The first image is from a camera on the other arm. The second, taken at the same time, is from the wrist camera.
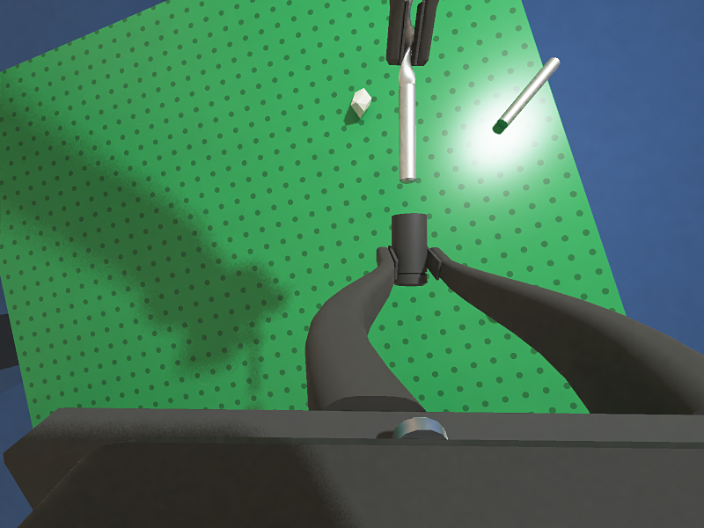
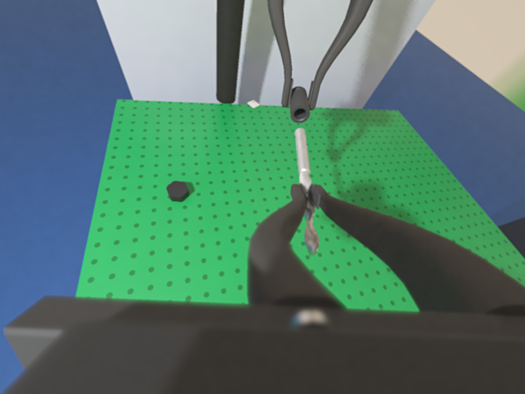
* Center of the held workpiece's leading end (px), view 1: (407, 181)
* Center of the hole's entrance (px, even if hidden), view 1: (408, 216)
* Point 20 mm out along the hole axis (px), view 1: (408, 166)
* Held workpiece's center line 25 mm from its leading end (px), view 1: (407, 122)
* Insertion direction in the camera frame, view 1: [0.01, 1.00, 0.02]
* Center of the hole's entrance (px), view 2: (300, 114)
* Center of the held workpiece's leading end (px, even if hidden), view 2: (299, 131)
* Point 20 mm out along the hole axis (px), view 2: (302, 132)
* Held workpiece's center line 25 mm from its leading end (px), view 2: (302, 156)
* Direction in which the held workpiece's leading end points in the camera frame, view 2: [0.04, -0.82, 0.57]
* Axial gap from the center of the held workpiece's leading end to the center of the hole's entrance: 14.9 mm
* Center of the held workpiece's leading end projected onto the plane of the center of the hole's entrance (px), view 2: (298, 119)
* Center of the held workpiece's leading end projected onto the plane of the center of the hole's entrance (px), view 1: (408, 217)
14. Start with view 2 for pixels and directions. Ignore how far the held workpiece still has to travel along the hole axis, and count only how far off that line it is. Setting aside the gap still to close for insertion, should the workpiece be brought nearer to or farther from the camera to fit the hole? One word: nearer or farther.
nearer
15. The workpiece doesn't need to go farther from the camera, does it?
No, it doesn't.
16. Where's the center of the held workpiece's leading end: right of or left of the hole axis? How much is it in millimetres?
1.5 mm left
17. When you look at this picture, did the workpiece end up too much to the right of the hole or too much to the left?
left
